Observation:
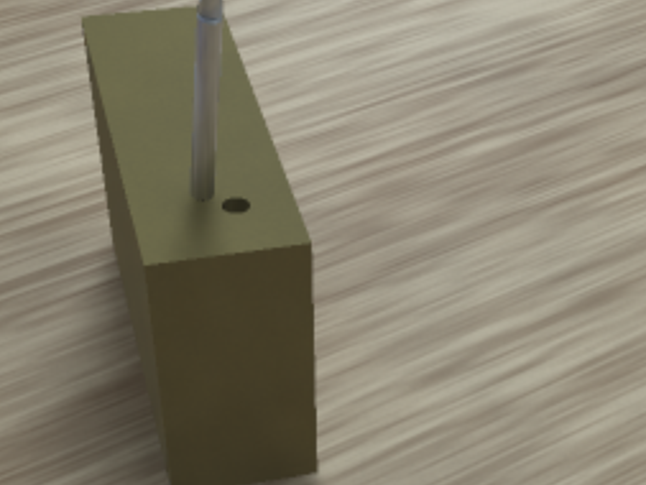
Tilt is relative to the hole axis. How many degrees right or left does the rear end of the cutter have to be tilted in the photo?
6° left.
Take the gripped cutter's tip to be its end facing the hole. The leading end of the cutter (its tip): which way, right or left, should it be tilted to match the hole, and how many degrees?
Right, 6°
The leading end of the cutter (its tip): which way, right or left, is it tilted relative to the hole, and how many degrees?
Left, 6°
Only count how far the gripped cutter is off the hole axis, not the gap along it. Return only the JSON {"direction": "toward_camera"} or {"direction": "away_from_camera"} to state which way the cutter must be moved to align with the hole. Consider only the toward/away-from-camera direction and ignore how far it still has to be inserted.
{"direction": "toward_camera"}
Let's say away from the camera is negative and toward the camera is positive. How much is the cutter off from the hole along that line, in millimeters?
-2.4 mm
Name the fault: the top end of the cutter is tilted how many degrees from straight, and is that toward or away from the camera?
3 degrees toward the camera
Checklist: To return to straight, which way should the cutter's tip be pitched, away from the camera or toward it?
The tip should be pitched 3° toward the camera.
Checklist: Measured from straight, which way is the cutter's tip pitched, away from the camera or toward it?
The tip is pitched 3° away from the camera.
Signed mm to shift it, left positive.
-4.5 mm
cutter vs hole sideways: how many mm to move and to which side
4.5 mm, right
